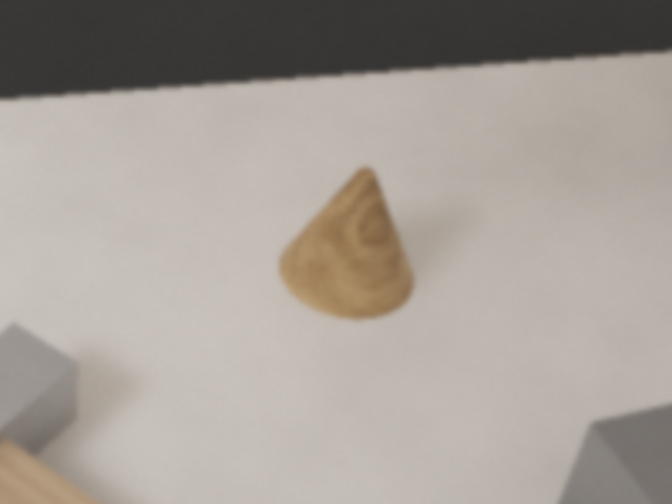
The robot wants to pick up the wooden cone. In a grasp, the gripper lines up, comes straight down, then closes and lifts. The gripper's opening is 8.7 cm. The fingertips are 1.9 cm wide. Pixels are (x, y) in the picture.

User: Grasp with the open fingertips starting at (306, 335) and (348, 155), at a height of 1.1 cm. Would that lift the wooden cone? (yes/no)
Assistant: yes
